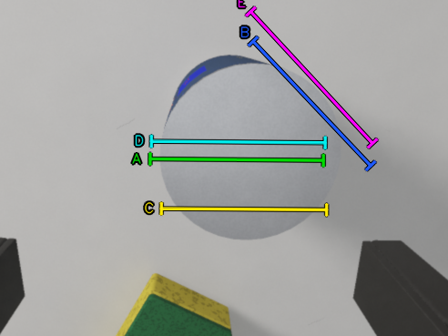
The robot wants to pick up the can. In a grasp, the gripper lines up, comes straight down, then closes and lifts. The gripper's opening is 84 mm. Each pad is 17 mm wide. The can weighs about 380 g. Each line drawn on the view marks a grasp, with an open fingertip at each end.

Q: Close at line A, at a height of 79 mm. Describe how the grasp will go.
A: It's held firmly, and lifts cleanly.
